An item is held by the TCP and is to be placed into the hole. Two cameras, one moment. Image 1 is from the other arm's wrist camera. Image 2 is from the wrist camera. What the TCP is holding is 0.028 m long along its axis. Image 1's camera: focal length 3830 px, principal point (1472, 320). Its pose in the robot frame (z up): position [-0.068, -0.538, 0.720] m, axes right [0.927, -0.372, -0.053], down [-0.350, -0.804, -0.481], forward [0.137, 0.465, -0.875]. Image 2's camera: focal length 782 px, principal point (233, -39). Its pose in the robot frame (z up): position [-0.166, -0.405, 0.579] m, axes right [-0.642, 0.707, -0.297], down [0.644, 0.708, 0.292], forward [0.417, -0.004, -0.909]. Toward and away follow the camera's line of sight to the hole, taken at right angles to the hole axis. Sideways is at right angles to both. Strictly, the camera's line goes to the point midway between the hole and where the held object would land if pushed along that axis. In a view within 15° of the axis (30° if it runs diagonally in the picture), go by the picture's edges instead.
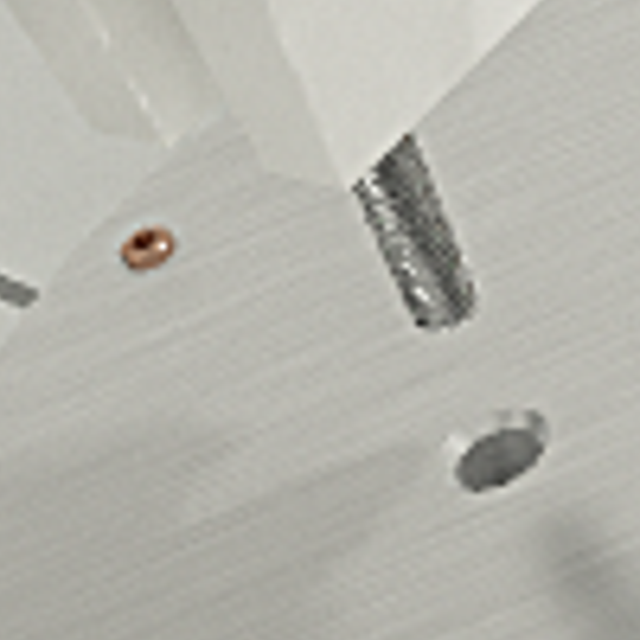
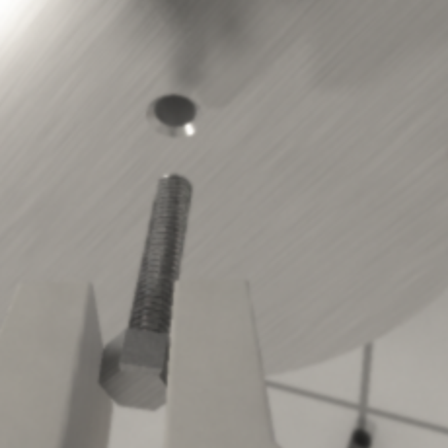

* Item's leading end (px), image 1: (446, 309)
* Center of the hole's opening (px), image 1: (492, 449)
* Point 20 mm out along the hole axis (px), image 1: (381, 237)
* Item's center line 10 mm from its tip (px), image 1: (399, 199)
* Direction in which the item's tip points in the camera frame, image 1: [0.13, 0.73, 0.67]
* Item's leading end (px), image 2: (175, 185)
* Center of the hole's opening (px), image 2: (174, 115)
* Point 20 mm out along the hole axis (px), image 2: (161, 226)
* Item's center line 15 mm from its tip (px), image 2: (157, 282)
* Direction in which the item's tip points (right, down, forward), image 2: [0.08, -0.53, 0.84]
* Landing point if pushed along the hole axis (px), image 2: (181, 128)
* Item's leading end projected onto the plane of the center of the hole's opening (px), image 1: (505, 423)
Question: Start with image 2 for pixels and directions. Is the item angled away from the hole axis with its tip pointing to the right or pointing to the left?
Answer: Right
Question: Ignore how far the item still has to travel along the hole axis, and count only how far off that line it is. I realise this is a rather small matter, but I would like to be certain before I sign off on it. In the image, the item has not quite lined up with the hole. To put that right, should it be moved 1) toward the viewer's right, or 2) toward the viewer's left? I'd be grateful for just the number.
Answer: 2
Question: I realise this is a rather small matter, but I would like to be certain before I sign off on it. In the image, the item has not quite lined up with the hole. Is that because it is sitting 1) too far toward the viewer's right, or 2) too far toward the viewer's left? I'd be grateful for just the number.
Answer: 1
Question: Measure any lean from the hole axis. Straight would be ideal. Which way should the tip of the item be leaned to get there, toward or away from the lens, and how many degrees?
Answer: Away from the lens, 2°
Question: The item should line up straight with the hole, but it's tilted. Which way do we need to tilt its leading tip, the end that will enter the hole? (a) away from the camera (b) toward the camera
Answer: a
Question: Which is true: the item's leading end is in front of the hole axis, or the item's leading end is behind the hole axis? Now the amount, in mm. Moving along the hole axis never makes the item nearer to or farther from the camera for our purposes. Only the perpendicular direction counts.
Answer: 2 mm behind
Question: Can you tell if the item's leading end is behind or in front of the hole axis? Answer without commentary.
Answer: Behind
